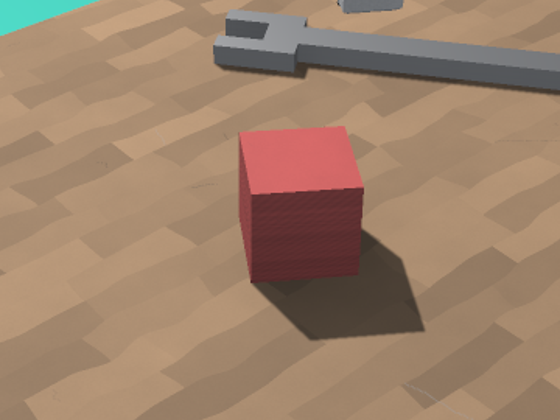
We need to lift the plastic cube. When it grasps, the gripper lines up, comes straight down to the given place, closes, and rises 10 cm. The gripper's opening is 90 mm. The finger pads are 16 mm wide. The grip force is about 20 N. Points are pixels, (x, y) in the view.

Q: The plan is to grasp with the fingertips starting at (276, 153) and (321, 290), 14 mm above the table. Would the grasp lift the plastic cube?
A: Yes
